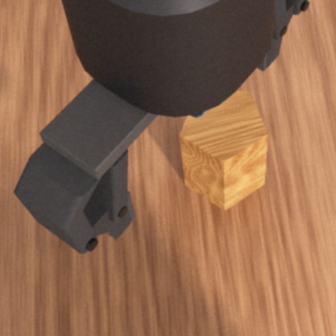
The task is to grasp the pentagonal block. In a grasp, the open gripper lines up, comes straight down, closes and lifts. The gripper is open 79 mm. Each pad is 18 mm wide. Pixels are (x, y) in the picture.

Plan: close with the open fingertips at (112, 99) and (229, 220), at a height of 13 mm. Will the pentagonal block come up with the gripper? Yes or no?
Yes
